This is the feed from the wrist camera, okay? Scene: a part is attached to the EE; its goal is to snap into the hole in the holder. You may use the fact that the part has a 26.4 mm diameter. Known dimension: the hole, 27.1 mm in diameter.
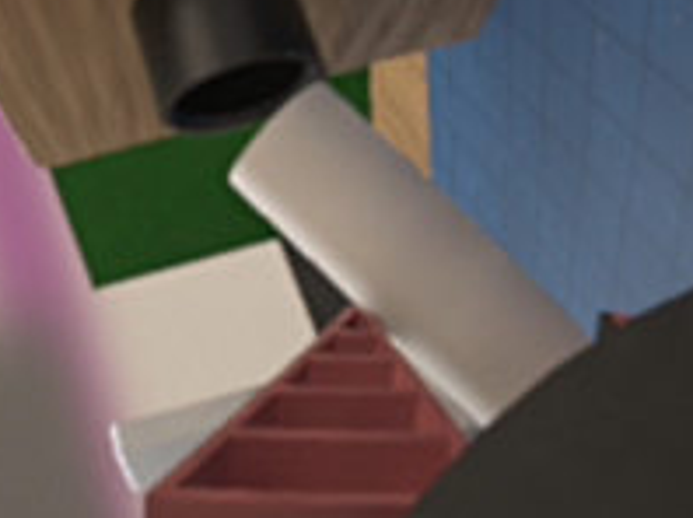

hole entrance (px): (243, 96)
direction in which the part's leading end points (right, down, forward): [-0.70, -0.68, 0.22]
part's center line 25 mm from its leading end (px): (372, 221)
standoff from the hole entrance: 9.1 mm
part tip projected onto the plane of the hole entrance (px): (264, 91)
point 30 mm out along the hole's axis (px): (289, 239)
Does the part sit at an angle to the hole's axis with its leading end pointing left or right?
left
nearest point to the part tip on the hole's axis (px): (257, 138)
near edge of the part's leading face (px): (276, 114)
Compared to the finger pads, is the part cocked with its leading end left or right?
left
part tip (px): (278, 132)
